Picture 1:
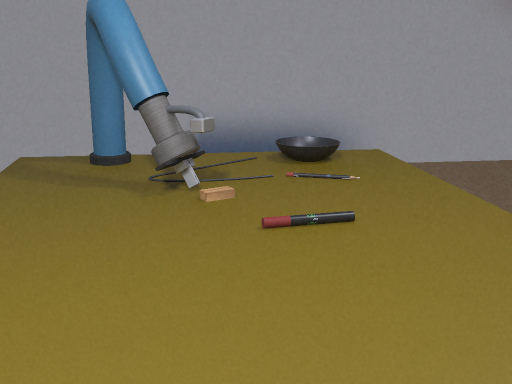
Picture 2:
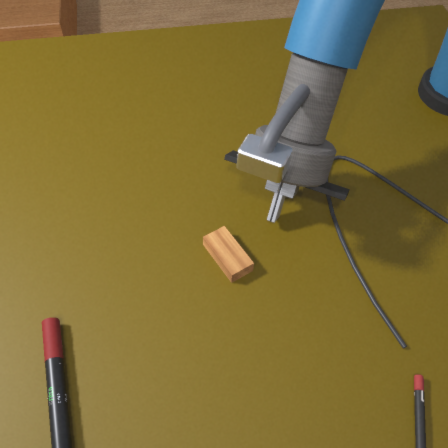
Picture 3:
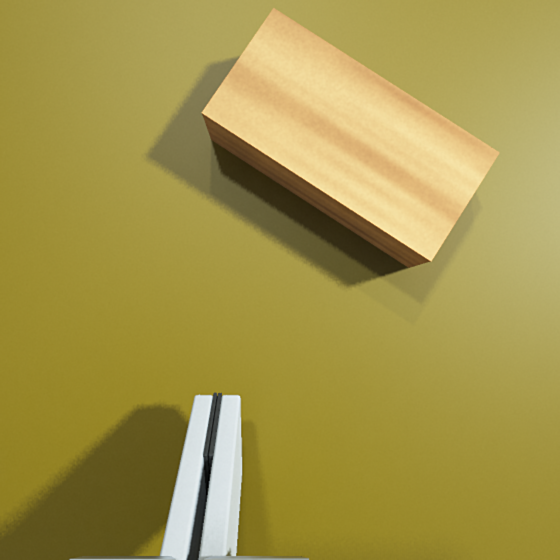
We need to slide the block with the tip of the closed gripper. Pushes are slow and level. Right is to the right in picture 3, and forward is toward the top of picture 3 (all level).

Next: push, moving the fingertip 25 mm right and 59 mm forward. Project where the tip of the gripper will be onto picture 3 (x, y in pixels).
(338, 153)

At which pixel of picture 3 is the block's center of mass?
(345, 145)

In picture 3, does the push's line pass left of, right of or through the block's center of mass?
Through it

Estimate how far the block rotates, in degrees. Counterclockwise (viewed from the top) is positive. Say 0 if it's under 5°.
0

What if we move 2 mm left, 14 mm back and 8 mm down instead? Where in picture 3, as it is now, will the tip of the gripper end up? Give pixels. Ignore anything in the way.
(213, 485)
